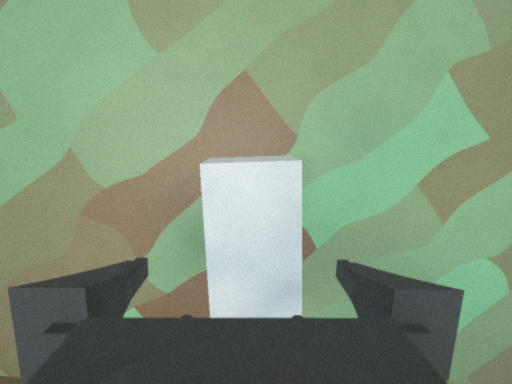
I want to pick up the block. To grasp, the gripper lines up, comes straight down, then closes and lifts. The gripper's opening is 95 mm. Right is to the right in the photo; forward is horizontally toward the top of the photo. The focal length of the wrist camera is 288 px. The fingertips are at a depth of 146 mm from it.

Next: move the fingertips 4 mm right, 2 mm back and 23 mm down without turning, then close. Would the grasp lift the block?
Yes

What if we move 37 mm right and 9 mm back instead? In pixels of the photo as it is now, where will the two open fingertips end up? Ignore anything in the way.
(223, 281) and (405, 282)

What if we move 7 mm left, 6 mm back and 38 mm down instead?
(157, 249) and (305, 251)

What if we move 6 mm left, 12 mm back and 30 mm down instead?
(156, 263) and (311, 265)

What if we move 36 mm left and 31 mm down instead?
(105, 244) and (262, 246)

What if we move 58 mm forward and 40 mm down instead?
(163, 146) and (320, 150)

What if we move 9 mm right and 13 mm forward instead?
(165, 240) and (354, 243)
